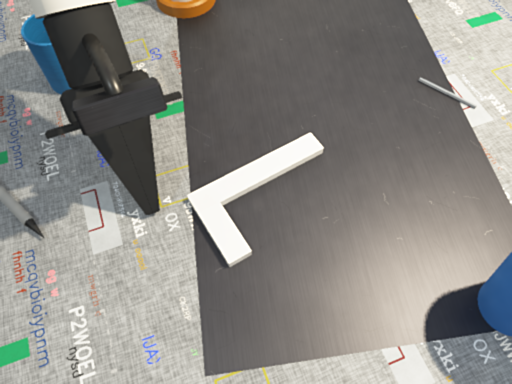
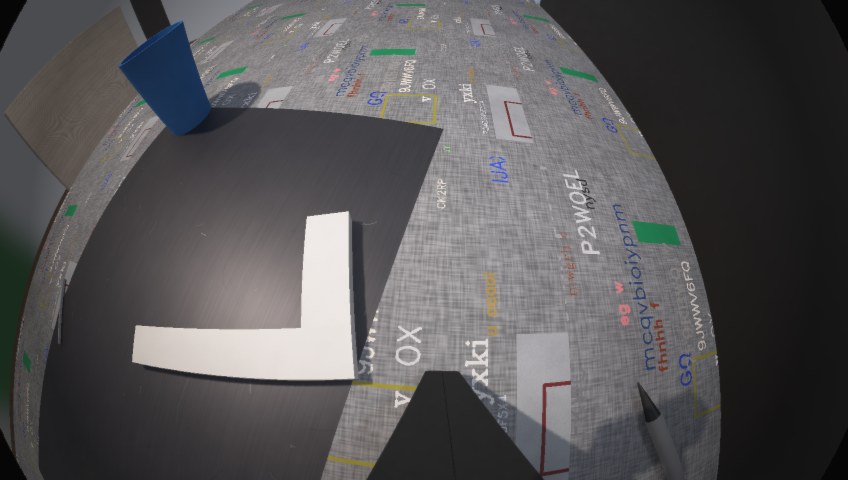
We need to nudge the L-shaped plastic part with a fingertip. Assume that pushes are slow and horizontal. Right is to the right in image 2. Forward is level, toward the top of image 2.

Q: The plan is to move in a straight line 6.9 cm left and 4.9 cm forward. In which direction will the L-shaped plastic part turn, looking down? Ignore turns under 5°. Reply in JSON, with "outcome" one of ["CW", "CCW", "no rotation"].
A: {"outcome": "CCW"}
